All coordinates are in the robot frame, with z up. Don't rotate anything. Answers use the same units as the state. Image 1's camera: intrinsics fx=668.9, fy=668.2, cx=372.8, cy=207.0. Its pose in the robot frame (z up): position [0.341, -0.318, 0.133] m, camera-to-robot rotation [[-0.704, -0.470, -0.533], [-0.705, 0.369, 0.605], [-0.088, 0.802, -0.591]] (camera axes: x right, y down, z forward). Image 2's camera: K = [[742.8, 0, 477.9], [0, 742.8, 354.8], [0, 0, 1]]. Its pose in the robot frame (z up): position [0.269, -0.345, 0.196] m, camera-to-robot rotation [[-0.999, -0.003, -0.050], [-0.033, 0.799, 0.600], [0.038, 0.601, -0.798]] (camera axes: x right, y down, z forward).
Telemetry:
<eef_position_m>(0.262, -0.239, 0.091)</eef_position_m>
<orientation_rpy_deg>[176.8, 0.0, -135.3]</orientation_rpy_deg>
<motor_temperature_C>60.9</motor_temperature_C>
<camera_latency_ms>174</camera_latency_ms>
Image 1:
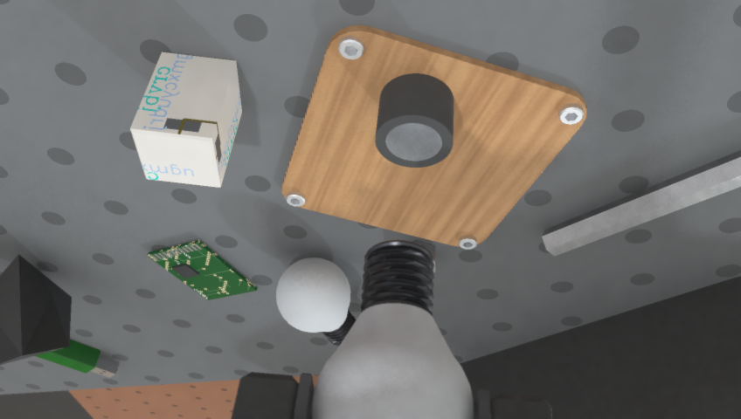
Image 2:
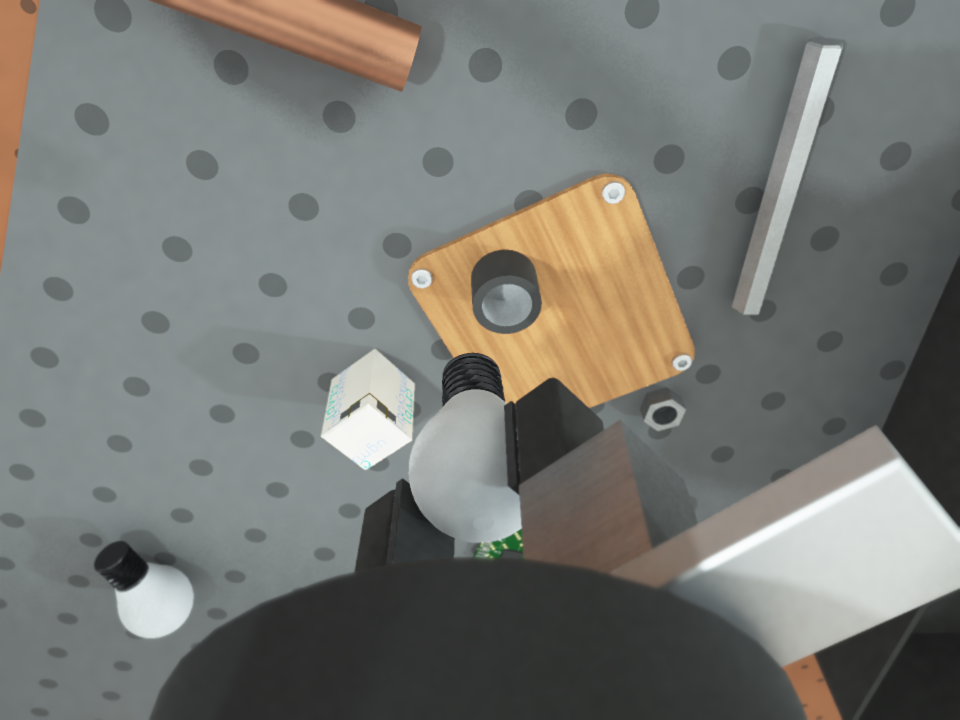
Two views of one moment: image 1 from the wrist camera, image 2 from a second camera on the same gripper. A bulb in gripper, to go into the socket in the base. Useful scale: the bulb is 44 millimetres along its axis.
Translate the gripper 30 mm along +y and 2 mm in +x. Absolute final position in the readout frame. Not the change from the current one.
(0.264, -0.209, 0.091)
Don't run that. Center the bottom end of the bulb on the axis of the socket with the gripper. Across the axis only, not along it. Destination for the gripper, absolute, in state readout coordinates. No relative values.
(0.250, -0.229, 0.091)
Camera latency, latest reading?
174 ms
